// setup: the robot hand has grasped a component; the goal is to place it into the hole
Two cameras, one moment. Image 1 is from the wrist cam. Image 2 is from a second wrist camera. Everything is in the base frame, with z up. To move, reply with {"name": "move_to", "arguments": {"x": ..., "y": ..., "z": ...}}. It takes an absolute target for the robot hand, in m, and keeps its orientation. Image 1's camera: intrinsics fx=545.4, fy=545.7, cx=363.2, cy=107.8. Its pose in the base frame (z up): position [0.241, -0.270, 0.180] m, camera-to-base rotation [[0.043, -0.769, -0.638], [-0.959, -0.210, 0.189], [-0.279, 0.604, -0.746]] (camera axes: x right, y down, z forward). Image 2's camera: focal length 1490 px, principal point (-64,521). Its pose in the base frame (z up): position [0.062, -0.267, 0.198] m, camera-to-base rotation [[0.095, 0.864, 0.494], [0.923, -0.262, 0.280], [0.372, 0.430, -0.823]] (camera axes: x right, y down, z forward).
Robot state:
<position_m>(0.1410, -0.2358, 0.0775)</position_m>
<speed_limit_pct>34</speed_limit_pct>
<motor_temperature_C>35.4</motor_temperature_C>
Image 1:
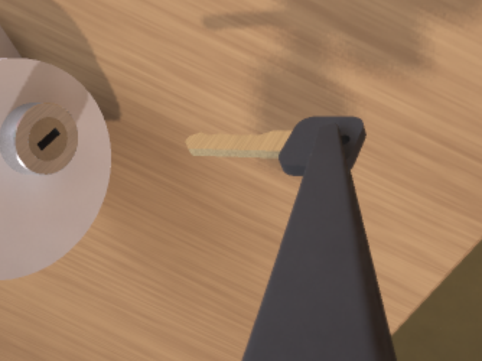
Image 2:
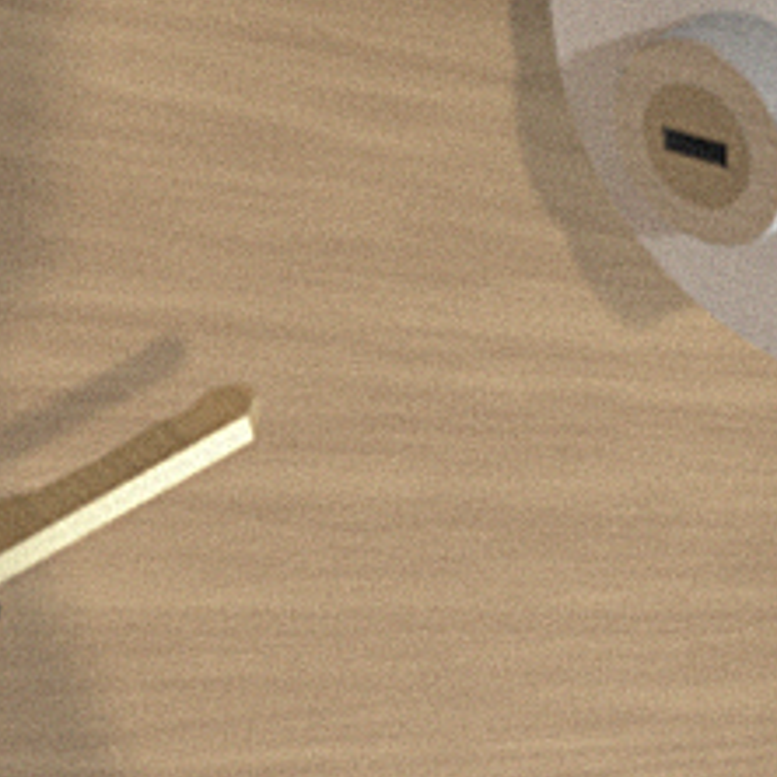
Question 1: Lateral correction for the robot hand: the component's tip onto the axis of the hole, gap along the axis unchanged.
{"name": "move_to", "arguments": {"x": 0.1409, "y": -0.2358, "z": 0.0775}}
